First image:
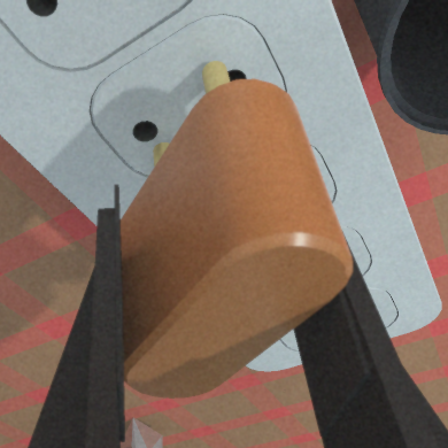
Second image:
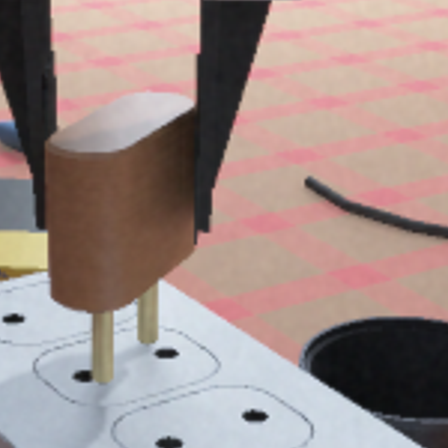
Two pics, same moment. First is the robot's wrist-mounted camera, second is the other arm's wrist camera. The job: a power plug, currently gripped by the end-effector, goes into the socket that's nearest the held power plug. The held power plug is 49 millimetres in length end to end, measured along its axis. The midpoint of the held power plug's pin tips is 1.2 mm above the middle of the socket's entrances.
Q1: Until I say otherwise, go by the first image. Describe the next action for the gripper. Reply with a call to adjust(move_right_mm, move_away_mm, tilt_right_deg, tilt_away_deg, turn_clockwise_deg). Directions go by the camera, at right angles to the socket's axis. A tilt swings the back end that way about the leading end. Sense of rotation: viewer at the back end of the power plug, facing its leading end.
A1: adjust(0.2, -0.2, 0, 0, 31)
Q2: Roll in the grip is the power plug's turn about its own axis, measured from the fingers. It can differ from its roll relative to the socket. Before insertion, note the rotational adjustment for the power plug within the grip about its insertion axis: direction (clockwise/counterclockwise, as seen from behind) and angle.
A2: Counterclockwise, 26°
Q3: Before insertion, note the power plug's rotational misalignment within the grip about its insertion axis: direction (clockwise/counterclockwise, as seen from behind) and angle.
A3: Clockwise, 26°
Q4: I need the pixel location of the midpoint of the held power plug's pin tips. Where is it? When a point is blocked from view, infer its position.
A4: [187, 112]
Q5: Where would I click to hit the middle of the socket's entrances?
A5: [187, 107]
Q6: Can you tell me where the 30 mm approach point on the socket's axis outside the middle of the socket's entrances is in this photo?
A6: [204, 222]
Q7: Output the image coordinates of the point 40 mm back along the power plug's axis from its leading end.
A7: [213, 280]
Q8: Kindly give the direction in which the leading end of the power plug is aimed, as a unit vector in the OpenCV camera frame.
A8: [-0.02, -0.79, 0.61]
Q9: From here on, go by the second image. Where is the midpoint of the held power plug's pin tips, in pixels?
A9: [125, 359]
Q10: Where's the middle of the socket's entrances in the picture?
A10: [126, 364]
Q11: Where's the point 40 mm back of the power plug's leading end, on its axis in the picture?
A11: [125, 169]
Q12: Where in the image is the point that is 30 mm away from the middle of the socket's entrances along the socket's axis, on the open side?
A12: [125, 224]
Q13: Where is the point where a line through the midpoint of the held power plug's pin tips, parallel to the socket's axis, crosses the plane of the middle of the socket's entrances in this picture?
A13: [125, 365]
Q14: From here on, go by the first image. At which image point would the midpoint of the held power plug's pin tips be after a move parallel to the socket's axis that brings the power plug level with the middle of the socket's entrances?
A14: [186, 108]
